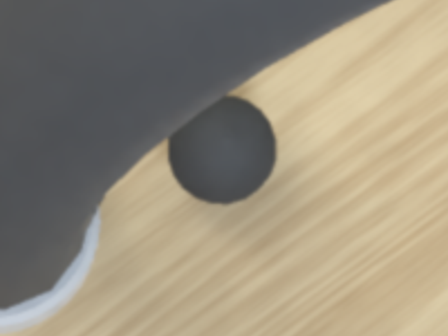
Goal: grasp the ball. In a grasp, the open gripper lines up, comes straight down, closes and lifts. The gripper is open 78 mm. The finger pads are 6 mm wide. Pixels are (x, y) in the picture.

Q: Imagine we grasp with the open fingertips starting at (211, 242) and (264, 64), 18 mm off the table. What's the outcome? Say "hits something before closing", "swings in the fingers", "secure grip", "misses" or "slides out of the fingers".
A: secure grip
